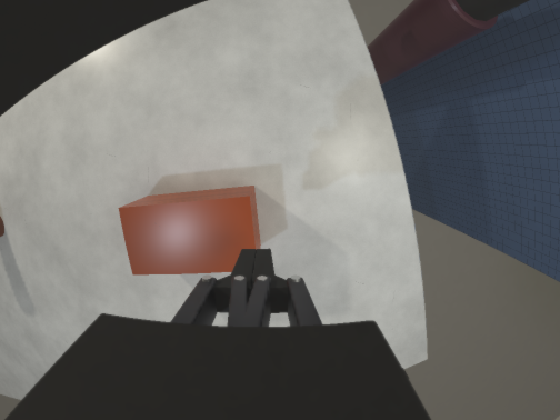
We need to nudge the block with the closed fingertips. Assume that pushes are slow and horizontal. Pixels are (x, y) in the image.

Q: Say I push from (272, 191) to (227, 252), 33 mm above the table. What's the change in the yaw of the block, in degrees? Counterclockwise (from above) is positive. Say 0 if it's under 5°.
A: -27
